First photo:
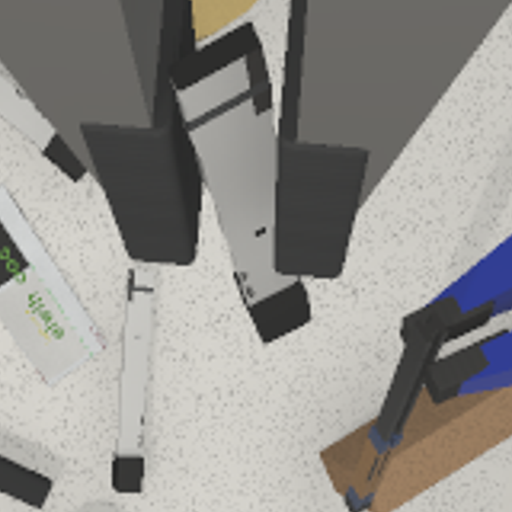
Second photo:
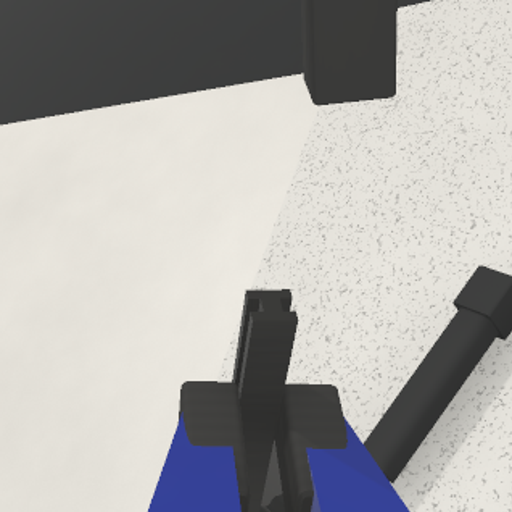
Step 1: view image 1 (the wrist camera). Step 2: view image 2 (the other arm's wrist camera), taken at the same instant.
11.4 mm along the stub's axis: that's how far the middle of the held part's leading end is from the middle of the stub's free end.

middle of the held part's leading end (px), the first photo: [276, 309]
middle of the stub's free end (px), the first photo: [431, 327]
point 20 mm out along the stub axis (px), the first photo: [453, 275]
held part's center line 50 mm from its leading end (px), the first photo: [251, 206]
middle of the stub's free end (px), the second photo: [271, 304]
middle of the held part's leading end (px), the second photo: [348, 88]
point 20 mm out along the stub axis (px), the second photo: [296, 166]
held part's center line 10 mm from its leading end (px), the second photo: [347, 13]
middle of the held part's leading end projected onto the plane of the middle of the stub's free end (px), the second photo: [333, 158]
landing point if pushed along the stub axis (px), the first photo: [275, 336]
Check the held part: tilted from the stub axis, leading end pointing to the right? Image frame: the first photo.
yes
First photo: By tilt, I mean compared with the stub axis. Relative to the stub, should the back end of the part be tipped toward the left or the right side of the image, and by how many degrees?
Toward the right side, 3 degrees
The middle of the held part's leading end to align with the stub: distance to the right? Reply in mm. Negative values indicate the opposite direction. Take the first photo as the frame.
+32.4
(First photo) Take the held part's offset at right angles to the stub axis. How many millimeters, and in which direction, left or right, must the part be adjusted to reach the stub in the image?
32.4 mm, right
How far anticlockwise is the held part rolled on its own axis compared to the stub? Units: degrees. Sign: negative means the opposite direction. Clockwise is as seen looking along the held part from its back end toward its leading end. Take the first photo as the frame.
-4
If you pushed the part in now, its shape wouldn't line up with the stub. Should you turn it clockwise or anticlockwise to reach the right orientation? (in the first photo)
Turn it anticlockwise.
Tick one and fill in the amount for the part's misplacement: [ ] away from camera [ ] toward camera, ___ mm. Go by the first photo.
Toward camera, 10.5 mm
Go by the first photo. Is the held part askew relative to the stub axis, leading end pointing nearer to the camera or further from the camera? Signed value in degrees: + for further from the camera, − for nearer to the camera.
+14
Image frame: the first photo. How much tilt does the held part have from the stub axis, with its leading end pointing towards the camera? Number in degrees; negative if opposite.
-14
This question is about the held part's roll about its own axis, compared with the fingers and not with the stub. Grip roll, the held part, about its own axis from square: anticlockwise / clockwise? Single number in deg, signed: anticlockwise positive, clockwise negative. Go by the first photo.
+31
